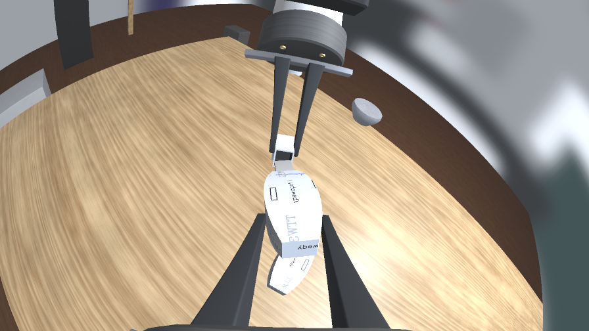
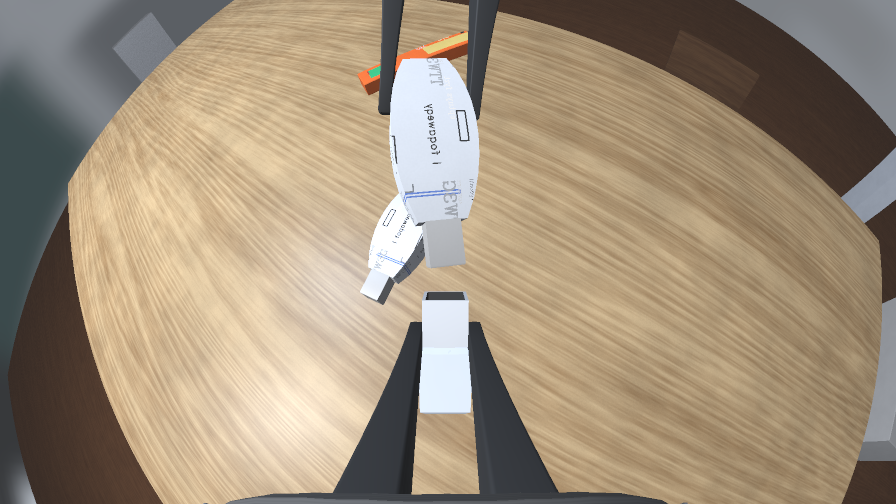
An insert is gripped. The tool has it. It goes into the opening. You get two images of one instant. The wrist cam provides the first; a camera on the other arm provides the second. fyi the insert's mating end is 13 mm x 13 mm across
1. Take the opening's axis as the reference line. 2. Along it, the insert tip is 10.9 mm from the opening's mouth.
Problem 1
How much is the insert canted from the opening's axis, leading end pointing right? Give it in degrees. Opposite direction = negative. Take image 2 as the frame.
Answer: 6
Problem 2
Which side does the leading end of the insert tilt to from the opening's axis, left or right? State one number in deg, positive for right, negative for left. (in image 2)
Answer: 6
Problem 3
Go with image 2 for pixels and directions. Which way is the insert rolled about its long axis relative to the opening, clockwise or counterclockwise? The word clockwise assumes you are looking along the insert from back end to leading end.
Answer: counterclockwise
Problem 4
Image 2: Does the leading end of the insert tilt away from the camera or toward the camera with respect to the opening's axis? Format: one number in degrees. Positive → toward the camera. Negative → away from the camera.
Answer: 5
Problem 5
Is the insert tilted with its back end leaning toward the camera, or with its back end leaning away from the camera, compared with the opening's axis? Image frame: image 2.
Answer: away
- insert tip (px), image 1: [282, 167]
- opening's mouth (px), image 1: [283, 159]
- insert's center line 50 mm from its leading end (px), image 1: [290, 206]
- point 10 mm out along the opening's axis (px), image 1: [283, 163]
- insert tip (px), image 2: [445, 266]
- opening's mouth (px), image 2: [445, 295]
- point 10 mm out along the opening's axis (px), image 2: [445, 269]
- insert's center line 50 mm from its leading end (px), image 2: [431, 139]
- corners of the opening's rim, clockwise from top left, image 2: [428, 292], [462, 292], [463, 299], [426, 299]
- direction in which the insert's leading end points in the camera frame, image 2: [0.11, 0.99, -0.01]
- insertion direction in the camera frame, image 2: [0.00, 1.00, 0.07]
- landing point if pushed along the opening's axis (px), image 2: [445, 294]
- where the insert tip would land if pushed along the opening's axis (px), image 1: [282, 162]
